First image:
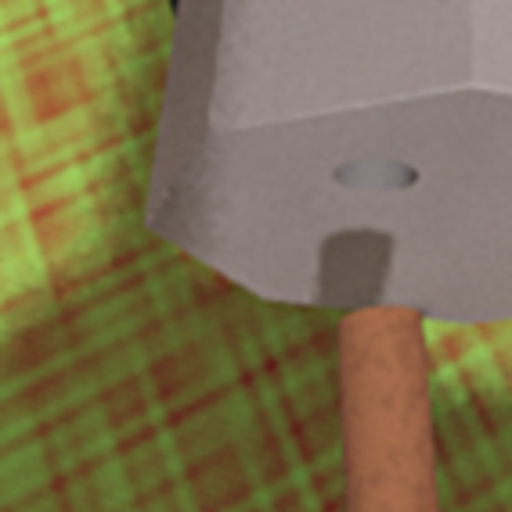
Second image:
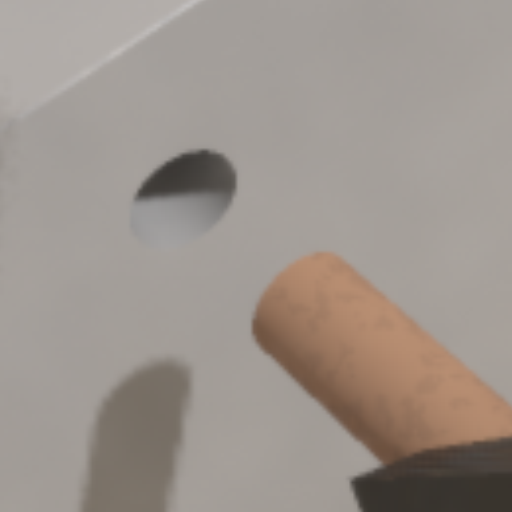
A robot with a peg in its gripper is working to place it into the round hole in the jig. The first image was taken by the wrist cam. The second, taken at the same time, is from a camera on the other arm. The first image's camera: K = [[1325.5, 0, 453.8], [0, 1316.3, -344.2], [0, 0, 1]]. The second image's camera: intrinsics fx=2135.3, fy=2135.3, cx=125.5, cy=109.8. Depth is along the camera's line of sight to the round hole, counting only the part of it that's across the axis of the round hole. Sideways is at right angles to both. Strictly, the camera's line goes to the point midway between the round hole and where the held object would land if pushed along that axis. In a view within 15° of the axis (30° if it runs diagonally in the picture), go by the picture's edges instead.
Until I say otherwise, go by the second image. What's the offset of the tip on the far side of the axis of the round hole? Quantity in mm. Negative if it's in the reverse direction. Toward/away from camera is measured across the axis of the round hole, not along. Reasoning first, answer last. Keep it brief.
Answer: The second image: tip at [301, 302], round hole at [183, 200]
The first image: tip at [380, 321], round hole at [375, 175]
Let g be the gap along the axis, d the offset away from the second image's camera, and s the offset to the right in the second image
s ≈ 2.1 mm
In the second image it looks 12.5 mm out along the axis: 0.75 g + 0.66 d = 12.5
In the first image it looks 1.2 mm across the axis (right is positive): 0.57 d + 0.82 s = 1.2
Solving: g = 17.5 mm, d = -0.9 mm
=> -0.9
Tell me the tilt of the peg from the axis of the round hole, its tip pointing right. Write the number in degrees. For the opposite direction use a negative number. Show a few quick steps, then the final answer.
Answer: Tip at [301, 302]
10 mm back along its center line: [378, 373]
If it were straight, that would be at [367, 381]
The difference has a component of 13.7 px right
At about 12.77 px/mm, that's 13.7 / 12.77 = 1.1 mm
Its tail end leans asin(1.1 / 10) = 6° that way, so its tip points left
=> -6
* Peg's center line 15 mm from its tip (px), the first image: [389, 469]
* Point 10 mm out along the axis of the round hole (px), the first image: [372, 259]
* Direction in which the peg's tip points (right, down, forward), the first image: [-0.10, -0.71, 0.70]
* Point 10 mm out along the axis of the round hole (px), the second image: [240, 269]
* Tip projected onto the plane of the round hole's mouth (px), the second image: [197, 179]
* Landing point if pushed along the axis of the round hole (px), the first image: [385, 170]
